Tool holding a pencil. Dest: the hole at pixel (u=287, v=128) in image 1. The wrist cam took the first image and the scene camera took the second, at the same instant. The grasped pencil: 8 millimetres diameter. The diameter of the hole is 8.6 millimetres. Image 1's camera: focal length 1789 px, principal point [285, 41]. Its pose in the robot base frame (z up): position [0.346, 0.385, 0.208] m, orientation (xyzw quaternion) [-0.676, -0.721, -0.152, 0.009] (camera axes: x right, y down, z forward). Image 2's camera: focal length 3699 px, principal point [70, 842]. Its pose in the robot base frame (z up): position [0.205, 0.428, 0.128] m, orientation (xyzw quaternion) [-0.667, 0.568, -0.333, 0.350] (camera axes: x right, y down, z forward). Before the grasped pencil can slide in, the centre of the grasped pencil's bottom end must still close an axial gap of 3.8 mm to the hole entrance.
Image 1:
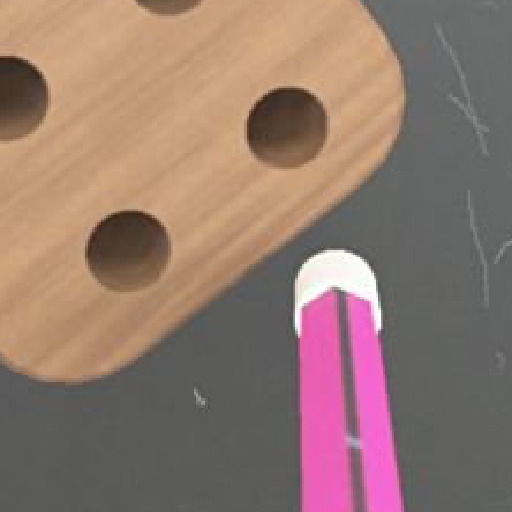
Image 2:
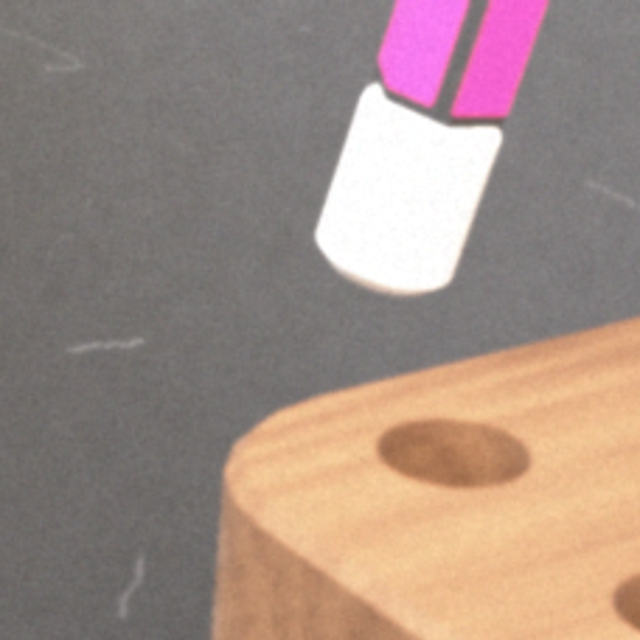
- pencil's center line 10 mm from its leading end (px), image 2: [433, 111]
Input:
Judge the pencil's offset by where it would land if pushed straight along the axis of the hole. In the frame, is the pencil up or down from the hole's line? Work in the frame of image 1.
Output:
It's down from the line in the frame.
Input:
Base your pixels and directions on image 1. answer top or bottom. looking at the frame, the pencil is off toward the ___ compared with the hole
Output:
bottom
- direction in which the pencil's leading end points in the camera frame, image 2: [-0.26, 0.80, 0.53]
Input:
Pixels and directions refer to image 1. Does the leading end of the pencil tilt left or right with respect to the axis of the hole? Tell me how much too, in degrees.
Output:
13° right
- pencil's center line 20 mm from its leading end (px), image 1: [341, 361]
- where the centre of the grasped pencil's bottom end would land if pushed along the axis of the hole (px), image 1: [325, 273]
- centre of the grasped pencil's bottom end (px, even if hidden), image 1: [335, 286]
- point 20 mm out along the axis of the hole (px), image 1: [336, 185]
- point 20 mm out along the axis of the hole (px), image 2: [493, 103]
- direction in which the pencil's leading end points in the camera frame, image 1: [0.00, -0.20, 0.98]
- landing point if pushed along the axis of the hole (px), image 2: [373, 330]
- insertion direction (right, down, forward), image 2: [-0.05, 0.84, 0.53]
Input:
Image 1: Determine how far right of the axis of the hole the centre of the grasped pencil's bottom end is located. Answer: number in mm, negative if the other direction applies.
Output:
+4
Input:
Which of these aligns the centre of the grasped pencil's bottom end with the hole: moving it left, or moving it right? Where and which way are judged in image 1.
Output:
left
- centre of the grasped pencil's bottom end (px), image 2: [379, 269]
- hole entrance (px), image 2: [454, 452]
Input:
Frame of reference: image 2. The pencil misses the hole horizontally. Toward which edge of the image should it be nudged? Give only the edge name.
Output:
right
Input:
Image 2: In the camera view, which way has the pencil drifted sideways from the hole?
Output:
To the left
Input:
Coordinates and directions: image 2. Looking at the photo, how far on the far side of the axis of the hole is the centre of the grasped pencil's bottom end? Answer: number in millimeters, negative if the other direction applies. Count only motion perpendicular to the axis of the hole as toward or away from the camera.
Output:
+15
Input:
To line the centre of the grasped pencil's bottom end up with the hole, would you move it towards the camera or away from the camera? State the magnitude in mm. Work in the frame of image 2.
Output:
15 mm towards
